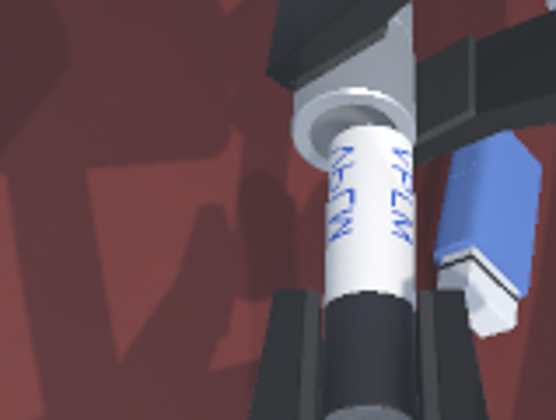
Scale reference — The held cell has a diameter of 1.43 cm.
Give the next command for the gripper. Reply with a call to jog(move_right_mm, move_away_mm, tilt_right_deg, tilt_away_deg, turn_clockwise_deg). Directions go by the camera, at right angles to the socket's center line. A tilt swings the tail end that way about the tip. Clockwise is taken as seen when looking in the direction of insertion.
jog(-3.1, 4.9, 0, -6, 0)
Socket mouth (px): [354, 136]
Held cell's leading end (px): [371, 149]
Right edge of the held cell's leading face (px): [412, 150]
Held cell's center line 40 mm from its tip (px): [369, 361]
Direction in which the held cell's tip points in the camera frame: [0.01, -0.85, 0.52]
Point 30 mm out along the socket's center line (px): [351, 269]
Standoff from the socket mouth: 7.8 mm
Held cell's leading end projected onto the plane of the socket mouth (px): [371, 117]
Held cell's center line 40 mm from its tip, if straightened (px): [370, 347]
